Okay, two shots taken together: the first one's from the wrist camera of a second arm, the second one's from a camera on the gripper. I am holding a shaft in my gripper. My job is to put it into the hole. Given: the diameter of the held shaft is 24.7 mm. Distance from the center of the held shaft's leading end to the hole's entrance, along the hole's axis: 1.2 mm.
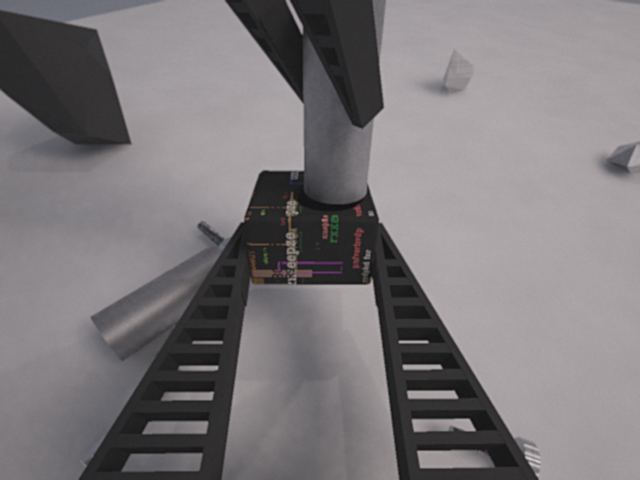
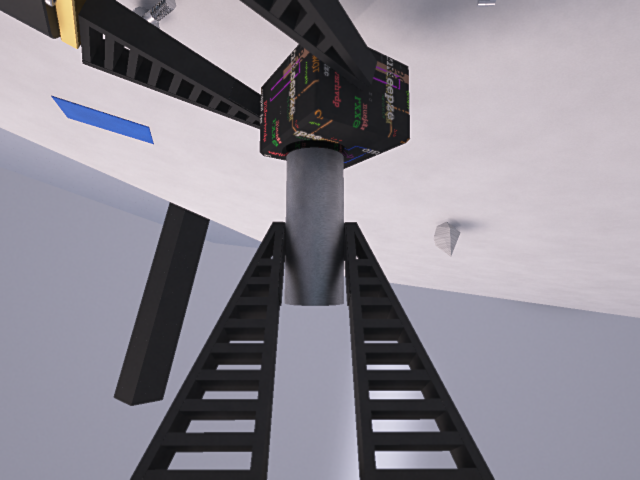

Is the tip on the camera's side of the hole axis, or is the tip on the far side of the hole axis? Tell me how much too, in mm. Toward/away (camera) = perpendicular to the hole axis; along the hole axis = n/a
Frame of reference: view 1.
far side, 2 mm
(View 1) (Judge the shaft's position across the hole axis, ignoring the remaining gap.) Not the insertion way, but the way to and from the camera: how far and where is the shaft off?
2 mm too far from the camera
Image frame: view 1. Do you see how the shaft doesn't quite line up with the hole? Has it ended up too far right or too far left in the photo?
It's ended up too far right.
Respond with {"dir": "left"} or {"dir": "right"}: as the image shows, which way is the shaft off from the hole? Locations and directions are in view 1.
{"dir": "right"}
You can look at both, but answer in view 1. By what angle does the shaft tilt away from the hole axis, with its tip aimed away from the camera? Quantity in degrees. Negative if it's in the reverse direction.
0.0
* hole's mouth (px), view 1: [328, 194]
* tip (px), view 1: [335, 189]
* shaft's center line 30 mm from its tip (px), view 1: [338, 110]
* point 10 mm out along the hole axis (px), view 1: [329, 170]
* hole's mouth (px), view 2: [315, 152]
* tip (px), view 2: [315, 158]
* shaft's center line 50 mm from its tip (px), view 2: [314, 274]
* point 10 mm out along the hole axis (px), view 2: [315, 175]
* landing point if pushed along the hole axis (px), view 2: [315, 155]
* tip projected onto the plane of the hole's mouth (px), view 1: [335, 192]
